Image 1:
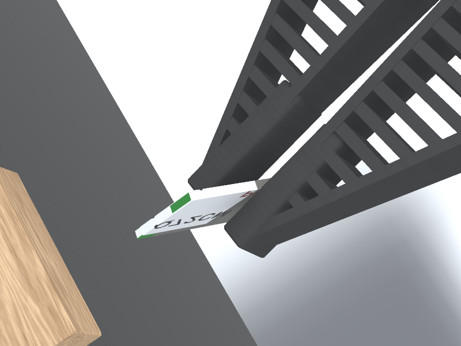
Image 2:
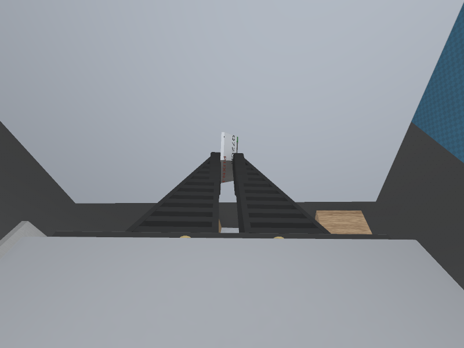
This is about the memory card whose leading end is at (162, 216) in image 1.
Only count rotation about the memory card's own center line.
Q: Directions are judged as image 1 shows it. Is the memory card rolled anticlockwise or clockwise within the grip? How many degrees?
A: 27 deg clockwise
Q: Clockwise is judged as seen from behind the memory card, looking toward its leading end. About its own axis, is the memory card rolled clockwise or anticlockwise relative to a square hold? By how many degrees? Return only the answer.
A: 27 deg anticlockwise
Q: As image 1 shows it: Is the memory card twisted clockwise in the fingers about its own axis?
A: Yes
